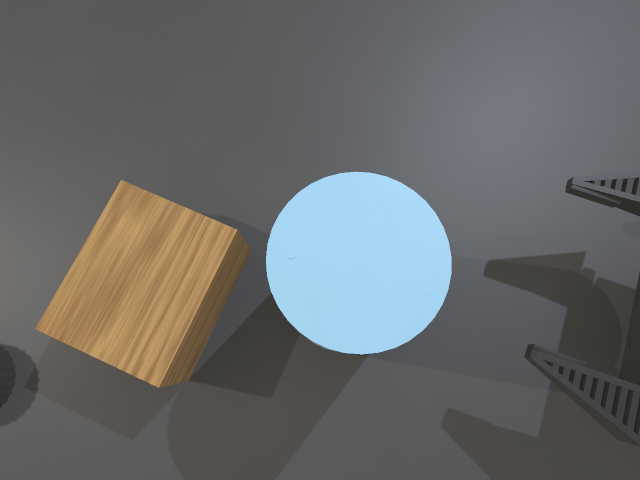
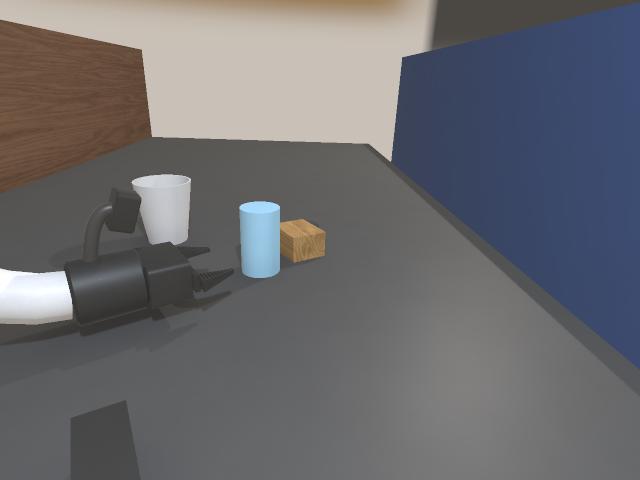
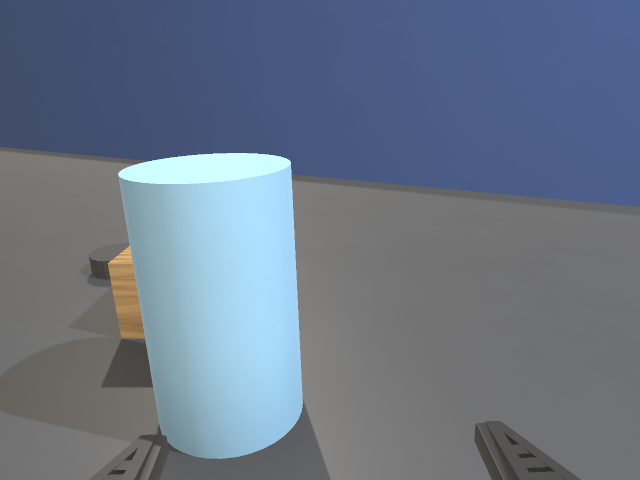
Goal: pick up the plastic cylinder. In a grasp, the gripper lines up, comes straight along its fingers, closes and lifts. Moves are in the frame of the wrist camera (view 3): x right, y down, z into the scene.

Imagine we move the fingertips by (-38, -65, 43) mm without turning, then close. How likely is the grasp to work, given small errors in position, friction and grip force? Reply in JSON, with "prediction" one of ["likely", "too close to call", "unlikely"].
{"prediction": "too close to call"}

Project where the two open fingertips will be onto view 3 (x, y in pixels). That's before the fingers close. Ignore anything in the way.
(88, 170) and (306, 163)

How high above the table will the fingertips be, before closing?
95 mm

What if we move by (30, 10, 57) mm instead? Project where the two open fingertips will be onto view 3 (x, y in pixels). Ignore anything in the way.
(312, 401) and (510, 393)

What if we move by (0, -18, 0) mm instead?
(168, 358) and (474, 346)

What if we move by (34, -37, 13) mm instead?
(327, 268) and (597, 258)
